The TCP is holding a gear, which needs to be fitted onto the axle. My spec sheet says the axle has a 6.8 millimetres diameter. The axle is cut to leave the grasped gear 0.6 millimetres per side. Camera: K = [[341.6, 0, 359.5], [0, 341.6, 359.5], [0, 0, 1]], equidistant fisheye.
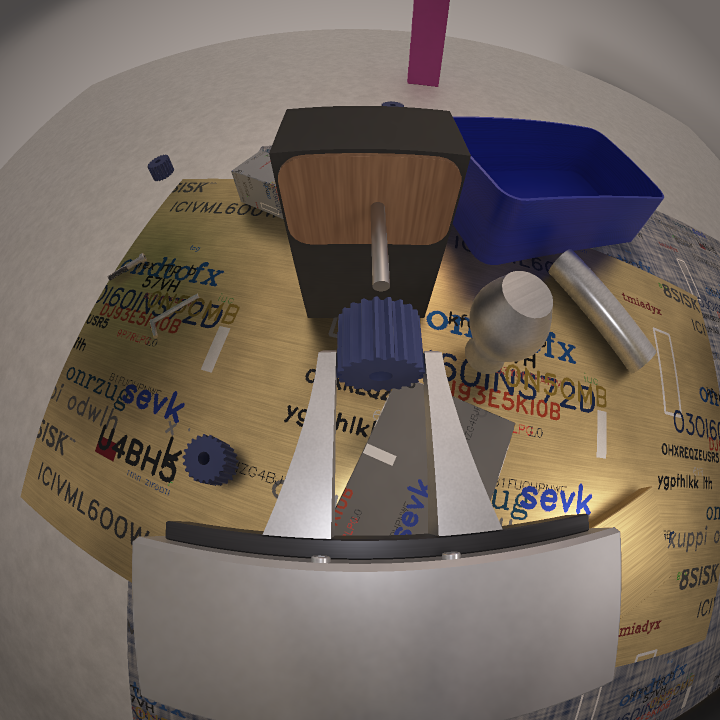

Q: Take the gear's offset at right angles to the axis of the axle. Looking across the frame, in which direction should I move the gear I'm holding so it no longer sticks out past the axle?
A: To the right.
